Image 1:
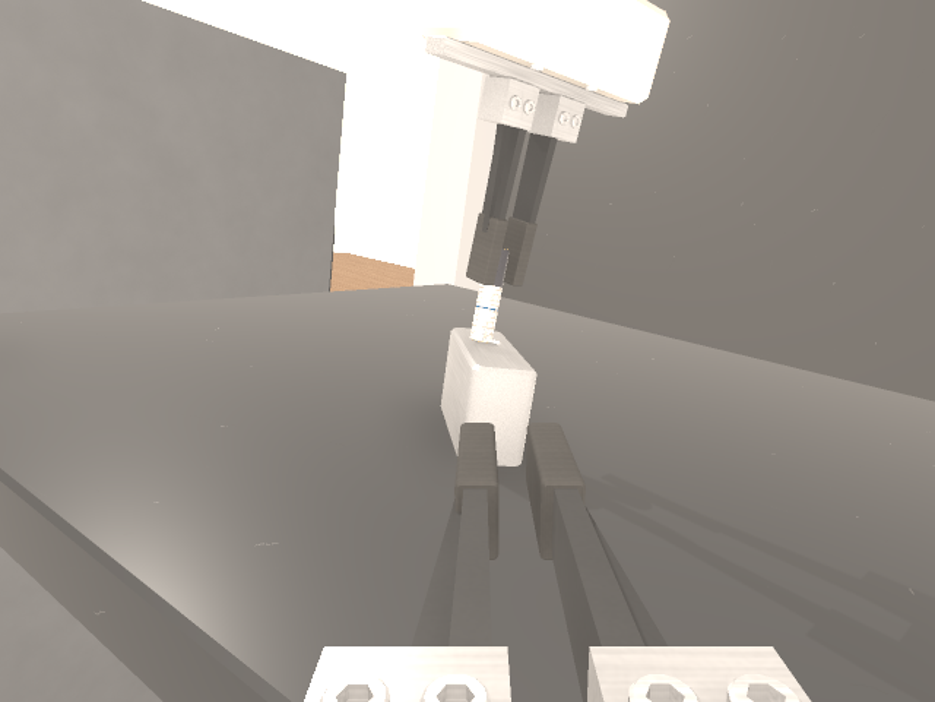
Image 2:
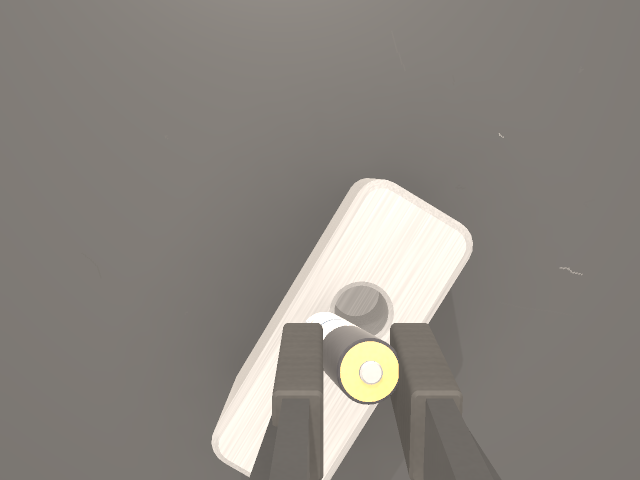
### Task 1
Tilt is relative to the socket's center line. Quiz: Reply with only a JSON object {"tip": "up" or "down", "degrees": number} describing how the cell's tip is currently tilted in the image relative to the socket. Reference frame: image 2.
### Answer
{"tip": "down", "degrees": 6}
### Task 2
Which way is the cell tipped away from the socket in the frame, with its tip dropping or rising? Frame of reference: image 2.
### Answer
dropping
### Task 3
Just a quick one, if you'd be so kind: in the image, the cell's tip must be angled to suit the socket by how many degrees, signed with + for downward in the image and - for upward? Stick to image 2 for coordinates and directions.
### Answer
-6°
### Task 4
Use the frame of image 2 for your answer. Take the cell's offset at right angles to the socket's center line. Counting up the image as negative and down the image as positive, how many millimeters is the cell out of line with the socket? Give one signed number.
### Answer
+5 mm
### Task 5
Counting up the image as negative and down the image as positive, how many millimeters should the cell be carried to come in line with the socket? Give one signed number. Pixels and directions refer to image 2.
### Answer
-5 mm
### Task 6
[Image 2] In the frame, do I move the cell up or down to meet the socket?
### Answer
up
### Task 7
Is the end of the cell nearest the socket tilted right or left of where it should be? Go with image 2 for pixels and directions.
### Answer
left
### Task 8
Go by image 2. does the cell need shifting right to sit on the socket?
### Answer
yes
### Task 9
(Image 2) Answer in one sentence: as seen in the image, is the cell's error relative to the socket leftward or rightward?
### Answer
Its error is leftward.
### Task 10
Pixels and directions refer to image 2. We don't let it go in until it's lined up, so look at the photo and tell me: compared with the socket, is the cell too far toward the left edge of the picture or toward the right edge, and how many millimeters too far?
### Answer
Toward the left edge, 8 mm
